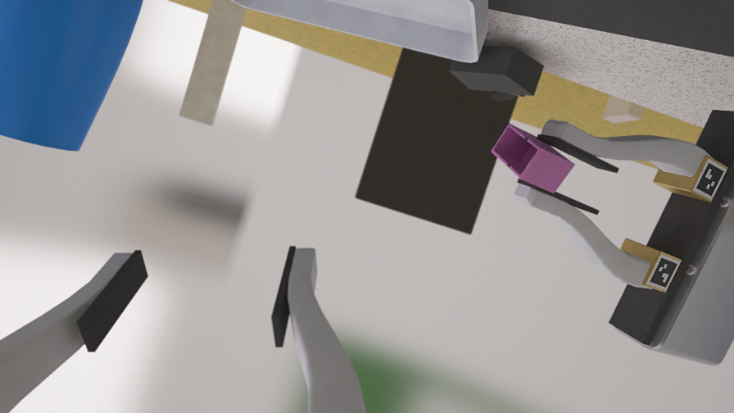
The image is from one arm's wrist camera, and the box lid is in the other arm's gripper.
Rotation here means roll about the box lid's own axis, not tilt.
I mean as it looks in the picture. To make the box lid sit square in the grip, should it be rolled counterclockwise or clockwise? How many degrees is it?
Counterclockwise, 16.5°
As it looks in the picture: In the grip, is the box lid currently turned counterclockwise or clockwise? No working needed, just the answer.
Clockwise
